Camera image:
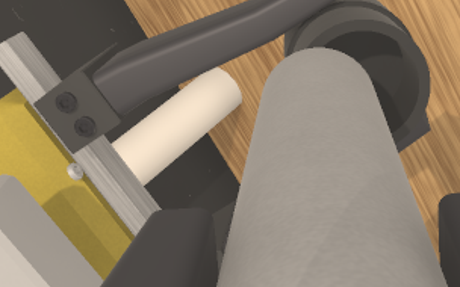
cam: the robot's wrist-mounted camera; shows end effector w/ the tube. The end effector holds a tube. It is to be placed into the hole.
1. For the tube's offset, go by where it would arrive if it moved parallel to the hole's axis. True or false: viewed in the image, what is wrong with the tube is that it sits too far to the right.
False
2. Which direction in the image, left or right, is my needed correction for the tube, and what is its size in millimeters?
Right, 11 mm
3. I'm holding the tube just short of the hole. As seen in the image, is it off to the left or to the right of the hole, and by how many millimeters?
To the left, 11 mm
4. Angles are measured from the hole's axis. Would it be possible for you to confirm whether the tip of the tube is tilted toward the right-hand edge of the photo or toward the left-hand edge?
It is tilted toward the right-hand edge.
